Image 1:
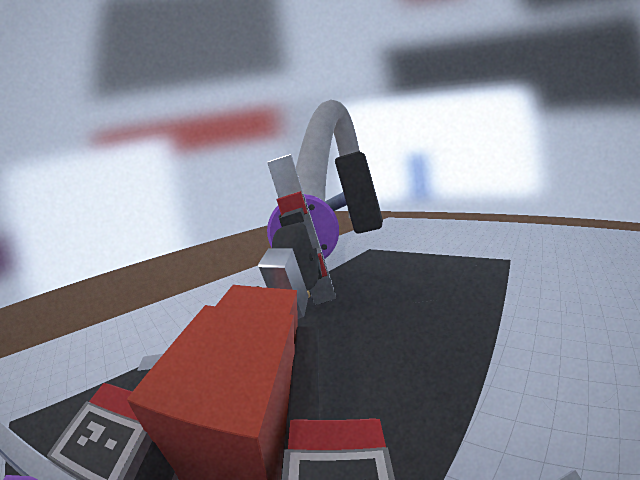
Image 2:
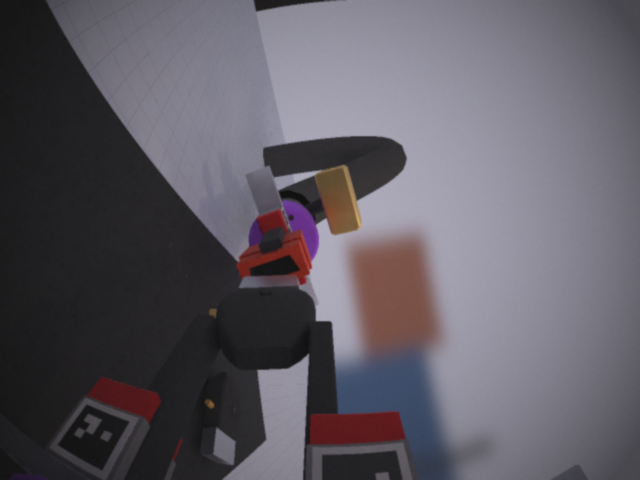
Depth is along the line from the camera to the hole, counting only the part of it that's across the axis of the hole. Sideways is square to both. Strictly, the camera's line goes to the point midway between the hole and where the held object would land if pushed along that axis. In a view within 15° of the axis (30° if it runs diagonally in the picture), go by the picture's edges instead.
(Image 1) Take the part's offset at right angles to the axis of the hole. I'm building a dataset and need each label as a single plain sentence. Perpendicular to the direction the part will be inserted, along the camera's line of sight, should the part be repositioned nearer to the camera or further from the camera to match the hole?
It should be repositioned further from the camera.
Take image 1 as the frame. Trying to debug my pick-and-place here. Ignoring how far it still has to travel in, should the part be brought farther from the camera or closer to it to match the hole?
Farther
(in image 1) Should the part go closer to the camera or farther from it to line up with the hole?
Farther
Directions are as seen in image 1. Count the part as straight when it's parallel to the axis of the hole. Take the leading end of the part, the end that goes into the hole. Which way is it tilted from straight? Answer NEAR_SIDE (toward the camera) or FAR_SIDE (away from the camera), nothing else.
FAR_SIDE
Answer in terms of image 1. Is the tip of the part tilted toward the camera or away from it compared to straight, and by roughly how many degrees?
Away from the camera, 4°
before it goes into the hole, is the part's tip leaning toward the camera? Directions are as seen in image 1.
no
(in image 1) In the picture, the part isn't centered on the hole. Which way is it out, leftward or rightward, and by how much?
Leftward, 1.2 mm
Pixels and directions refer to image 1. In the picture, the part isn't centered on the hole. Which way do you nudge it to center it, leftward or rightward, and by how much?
Rightward, 1.2 mm
